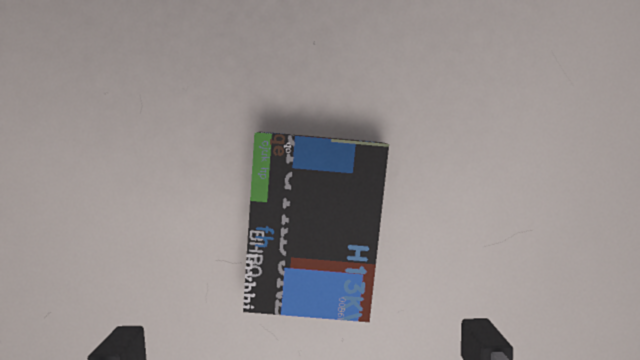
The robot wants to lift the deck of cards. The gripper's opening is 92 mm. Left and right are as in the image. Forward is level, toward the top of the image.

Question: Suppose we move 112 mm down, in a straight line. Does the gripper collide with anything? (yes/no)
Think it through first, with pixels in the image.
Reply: Path of the gripper's tip: (303, 341) to (310, 236)
Height above the table: 104 mm to -8 mm
After 104 mm, a finger hits the table at (396, 229).
Answer: yes
